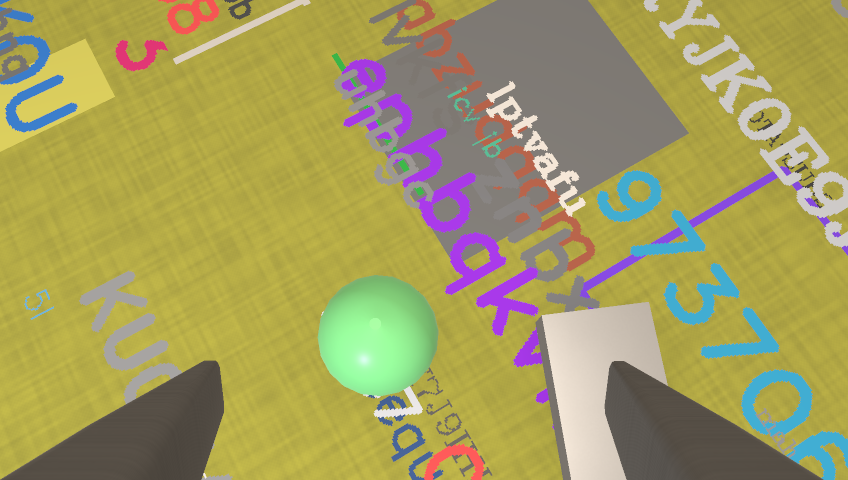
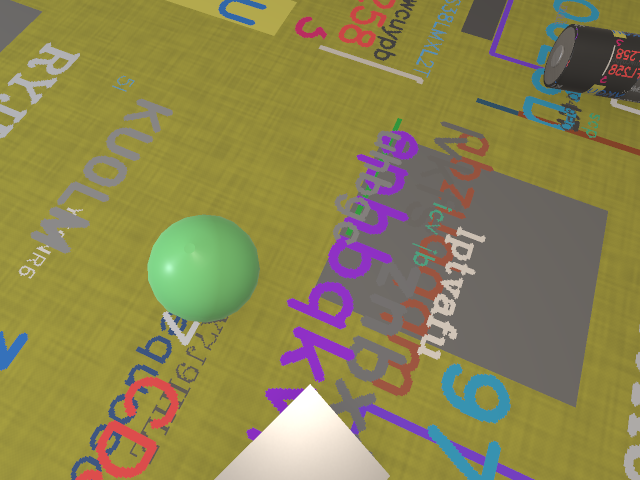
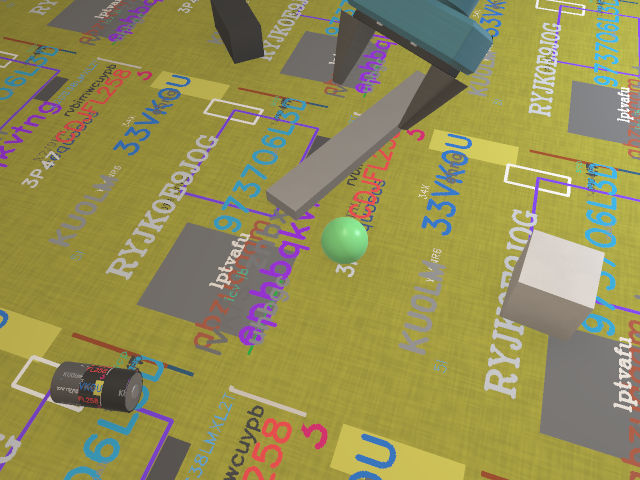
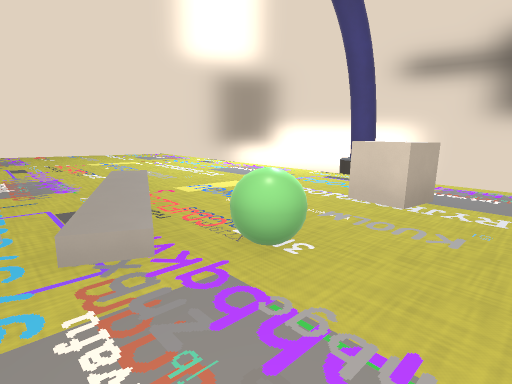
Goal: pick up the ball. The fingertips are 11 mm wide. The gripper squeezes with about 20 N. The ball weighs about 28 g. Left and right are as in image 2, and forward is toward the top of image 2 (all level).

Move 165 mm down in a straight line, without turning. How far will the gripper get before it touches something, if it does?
About 155 mm
